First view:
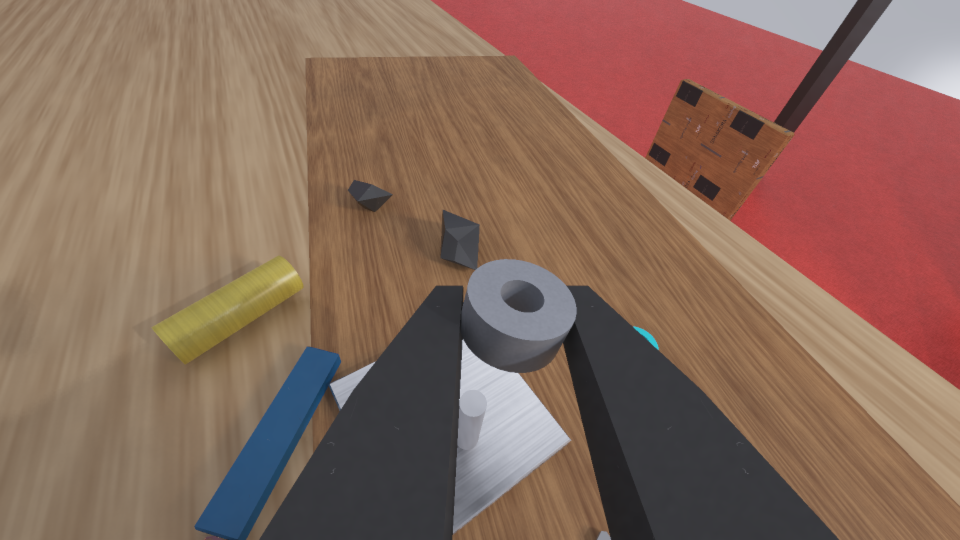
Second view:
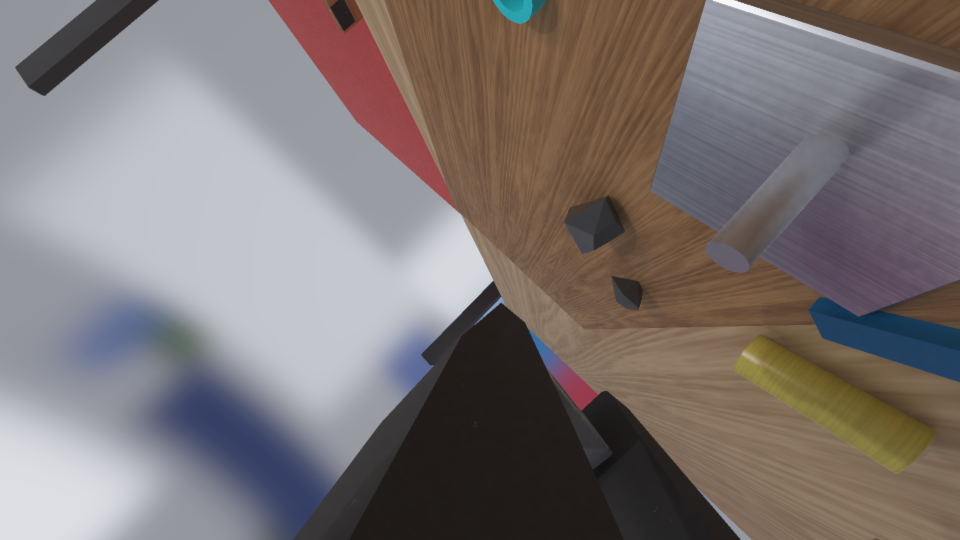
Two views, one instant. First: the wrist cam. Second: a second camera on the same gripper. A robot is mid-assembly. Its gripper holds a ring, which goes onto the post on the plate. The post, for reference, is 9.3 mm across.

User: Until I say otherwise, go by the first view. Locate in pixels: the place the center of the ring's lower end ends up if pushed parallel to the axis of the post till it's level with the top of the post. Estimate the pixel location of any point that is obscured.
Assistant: [489, 404]
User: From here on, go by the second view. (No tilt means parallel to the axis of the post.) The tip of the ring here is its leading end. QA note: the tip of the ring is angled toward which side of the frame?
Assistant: Right
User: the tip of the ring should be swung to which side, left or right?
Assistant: left
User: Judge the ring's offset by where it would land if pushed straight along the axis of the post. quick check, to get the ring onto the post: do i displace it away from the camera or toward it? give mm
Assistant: away from the camera, 3 mm
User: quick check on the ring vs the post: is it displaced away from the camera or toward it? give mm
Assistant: toward the camera, 3 mm
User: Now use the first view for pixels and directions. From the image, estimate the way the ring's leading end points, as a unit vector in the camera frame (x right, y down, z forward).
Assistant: [-0.19, 0.74, 0.65]
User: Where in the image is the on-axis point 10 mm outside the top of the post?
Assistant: [475, 389]
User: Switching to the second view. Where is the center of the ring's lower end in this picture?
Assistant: [567, 395]
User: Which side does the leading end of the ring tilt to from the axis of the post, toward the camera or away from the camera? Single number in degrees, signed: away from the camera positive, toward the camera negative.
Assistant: -2
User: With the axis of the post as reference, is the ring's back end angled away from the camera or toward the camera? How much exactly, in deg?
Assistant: away, 2 deg
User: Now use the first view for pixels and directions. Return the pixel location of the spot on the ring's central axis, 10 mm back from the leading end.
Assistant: [520, 301]
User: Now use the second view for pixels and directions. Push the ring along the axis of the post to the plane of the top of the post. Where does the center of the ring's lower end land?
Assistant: [711, 238]
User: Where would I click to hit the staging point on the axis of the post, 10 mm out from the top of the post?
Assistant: [696, 290]
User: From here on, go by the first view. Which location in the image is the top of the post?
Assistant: [473, 402]
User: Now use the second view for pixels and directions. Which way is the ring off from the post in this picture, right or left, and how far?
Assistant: Left, 5 mm
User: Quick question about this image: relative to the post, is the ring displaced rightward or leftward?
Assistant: It's displaced leftward.
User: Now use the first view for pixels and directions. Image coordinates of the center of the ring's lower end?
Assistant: [509, 329]
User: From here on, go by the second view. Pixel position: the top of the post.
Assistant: [726, 257]
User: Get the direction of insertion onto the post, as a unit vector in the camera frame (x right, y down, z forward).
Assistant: [0.70, -0.71, 0.09]
